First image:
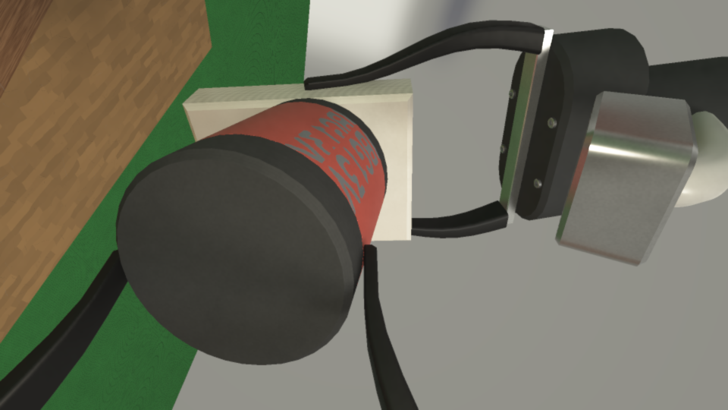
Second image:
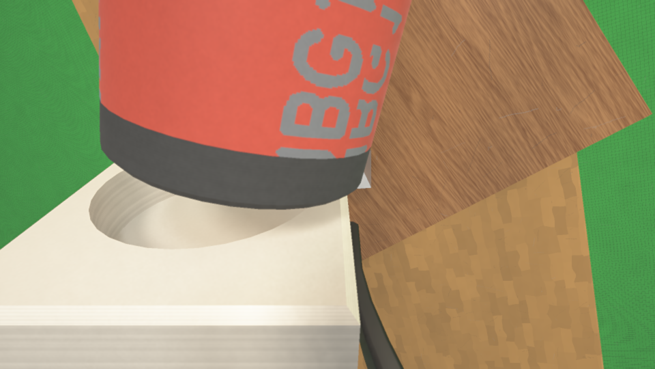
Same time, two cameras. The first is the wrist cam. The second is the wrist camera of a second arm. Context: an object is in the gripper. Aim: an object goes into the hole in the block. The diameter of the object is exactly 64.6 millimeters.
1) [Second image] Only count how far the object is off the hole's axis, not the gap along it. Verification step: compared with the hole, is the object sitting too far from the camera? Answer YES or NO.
NO

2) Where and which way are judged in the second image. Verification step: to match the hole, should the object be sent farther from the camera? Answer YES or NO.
YES

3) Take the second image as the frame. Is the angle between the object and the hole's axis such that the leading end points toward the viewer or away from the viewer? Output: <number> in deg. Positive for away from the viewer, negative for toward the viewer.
-3

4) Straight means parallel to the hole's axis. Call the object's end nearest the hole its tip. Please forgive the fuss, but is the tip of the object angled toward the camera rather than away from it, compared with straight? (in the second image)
Yes

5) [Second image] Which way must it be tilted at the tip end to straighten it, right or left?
right

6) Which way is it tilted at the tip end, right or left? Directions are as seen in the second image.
left

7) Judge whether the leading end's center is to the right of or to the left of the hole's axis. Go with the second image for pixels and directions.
Right

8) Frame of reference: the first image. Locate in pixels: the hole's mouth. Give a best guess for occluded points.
(304, 182)

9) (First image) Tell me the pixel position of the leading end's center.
(314, 173)

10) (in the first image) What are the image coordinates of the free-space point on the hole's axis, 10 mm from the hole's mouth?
(300, 194)

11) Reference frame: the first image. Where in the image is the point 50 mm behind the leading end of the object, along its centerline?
(270, 224)

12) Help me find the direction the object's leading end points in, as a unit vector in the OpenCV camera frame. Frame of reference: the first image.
[0.17, -0.40, 0.90]

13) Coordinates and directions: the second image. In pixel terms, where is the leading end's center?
(243, 156)

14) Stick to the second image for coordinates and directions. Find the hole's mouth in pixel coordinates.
(214, 181)

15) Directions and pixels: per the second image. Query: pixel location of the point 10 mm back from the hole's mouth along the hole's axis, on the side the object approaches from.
(209, 150)

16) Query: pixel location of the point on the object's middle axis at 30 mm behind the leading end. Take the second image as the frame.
(260, 38)

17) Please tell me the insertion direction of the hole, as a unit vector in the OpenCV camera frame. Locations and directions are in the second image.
[0.00, 0.89, 0.47]

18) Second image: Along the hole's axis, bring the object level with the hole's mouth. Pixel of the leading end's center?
(247, 194)

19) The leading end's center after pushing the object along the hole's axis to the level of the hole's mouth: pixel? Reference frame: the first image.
(318, 160)
